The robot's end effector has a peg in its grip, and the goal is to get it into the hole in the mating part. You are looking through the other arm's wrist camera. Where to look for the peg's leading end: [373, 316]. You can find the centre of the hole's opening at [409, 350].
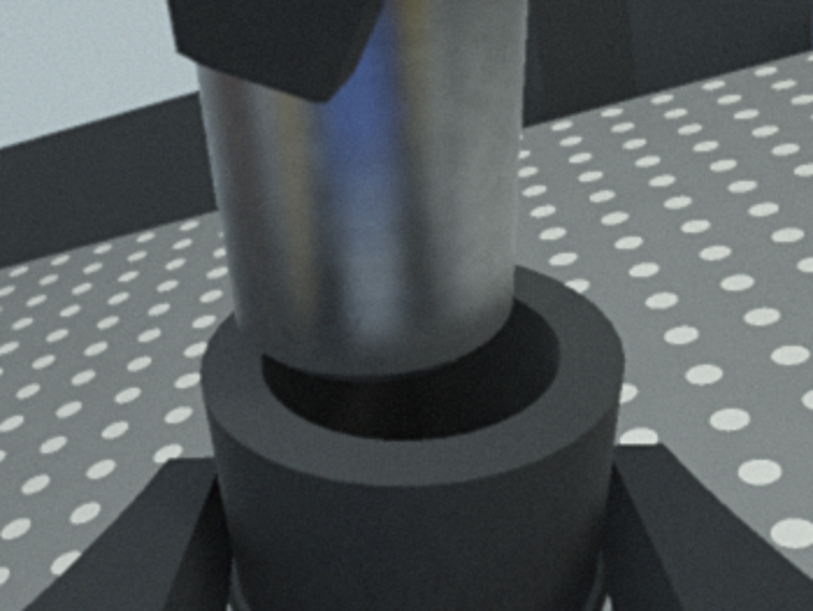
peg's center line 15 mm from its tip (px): [365, 161]
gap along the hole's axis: 0.8 mm
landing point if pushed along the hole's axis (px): [374, 324]

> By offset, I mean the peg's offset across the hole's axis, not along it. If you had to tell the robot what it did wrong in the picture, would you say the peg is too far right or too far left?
I'd say it's too far left.

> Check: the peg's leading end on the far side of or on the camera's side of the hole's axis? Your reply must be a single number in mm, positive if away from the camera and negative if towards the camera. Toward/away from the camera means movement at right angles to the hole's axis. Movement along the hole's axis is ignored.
+4.8

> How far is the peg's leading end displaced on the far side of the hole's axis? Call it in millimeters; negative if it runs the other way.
+4.8
